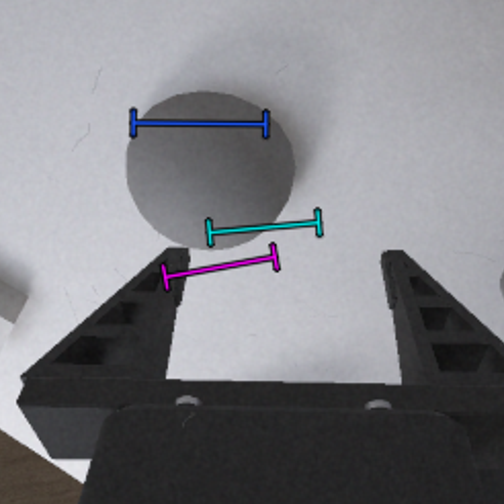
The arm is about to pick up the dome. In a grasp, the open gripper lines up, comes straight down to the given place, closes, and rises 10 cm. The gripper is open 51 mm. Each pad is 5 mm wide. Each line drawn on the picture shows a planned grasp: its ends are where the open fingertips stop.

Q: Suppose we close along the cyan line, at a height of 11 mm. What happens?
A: A finger hits the dome on the way in.
